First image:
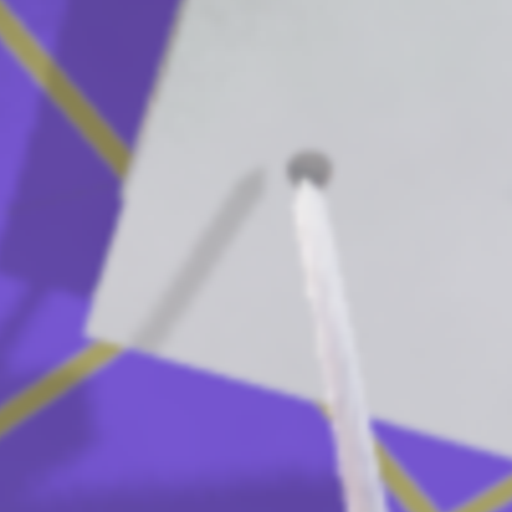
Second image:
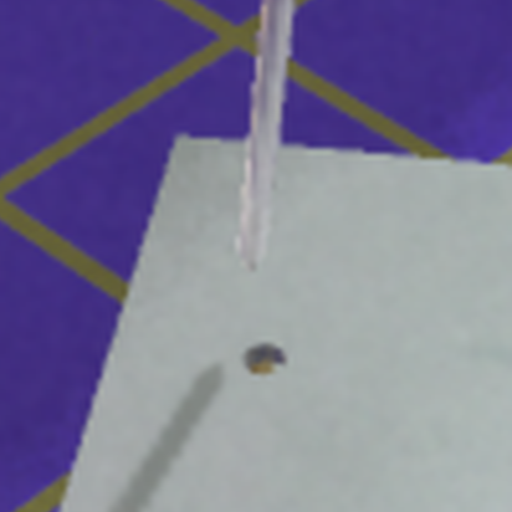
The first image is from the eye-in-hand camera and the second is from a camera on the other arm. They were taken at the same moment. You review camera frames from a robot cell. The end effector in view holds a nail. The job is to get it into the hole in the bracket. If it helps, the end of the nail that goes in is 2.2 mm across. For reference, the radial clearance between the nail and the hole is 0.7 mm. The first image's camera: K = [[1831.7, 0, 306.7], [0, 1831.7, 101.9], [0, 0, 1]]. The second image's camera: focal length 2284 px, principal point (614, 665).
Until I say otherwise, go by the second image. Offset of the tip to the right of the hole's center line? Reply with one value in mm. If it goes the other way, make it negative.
-0.4

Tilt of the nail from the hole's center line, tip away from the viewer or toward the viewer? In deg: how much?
away, 11.9°

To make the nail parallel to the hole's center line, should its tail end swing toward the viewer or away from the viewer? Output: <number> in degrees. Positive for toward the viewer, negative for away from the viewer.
-11.9

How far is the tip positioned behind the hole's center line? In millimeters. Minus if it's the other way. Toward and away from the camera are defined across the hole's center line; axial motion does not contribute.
2.5

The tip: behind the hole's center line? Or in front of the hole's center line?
behind

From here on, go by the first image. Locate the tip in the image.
(305, 180)

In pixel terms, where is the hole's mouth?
(309, 171)

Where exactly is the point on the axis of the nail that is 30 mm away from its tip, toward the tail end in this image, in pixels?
(359, 472)

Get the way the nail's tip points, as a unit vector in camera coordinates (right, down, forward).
[-0.11, -0.55, 0.83]

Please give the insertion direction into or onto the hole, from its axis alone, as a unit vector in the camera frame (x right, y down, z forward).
[0.01, -0.36, 0.93]

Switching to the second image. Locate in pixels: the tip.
(249, 272)

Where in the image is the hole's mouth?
(264, 359)

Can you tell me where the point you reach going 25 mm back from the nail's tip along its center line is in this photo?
(271, 68)

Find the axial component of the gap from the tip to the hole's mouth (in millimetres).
7.5 mm

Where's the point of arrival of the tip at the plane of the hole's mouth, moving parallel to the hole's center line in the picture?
(257, 338)

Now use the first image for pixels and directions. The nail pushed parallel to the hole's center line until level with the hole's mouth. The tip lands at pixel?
(306, 141)

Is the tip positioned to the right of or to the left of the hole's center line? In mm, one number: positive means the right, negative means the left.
-0.3
